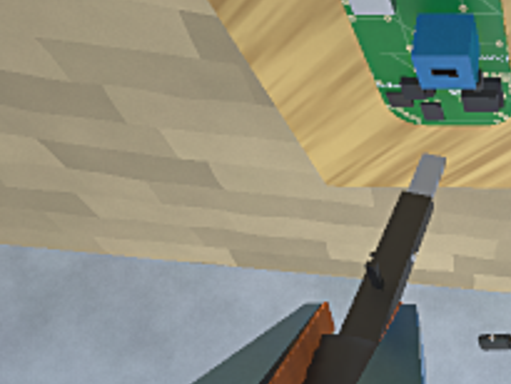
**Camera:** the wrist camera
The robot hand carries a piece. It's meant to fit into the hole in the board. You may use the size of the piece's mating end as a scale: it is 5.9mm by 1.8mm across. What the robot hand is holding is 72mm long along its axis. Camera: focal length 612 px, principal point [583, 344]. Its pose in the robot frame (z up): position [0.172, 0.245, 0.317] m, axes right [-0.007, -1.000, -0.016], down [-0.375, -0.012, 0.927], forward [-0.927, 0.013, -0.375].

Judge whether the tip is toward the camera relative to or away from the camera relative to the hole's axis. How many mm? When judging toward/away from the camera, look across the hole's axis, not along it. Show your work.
Tip at [435, 157], hole at [444, 72]
Gap along the axis ≈ 26.4 mm
Pushed straight in, it lands at [445, 76]
Its miss has a component of 3.8 px away from the camera
Scale that way ≈ 2.84 px/mm
Offset = 3.8 / 2.84 = 1.3 mm
=> 1.3 mm away

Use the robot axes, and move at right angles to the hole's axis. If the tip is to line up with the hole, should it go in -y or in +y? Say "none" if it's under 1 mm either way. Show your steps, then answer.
Move right ≈ -0.5 mm, along [-0.31, -0.95, 0.00]
Move away from the camera ≈ -1.3 mm, along [-0.95, 0.31, 0.00]
y: -0.5 × -0.95 + -1.3 × 0.31 = 0.1 mm
=> none

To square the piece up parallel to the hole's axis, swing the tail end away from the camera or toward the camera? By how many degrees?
3 degrees away

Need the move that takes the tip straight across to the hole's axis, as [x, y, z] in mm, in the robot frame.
[1.4, 0.1, 0.0]

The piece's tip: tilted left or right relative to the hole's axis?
Right

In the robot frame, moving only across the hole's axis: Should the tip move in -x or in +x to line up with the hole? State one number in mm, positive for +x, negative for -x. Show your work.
Move right ≈ -0.5 mm, along [-0.31, -0.95, 0.00]
Move away from the camera ≈ -1.3 mm, along [-0.95, 0.31, 0.00]
x: -0.5 × -0.31 + -1.3 × -0.95 = 1.4 mm
=> 1.4

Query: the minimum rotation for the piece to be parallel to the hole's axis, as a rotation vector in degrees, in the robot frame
[9, -6, 0]

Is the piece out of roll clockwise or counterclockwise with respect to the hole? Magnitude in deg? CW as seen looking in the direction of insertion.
Can't tell exactly from this view: somewhere between 12 degrees clockwise and 23 degrees counterclockwise. A closer look or another angle would help.

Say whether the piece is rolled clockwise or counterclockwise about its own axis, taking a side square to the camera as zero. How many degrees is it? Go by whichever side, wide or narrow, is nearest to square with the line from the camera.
Unclear from this view: somewhere between 5 degrees clockwise and 30 degrees counterclockwise. I'd look again from closer, or from another side.
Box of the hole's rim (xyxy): [430, 68, 457, 76]
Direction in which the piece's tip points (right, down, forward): [0.18, -0.87, 0.47]
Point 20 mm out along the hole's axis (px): [436, 133]
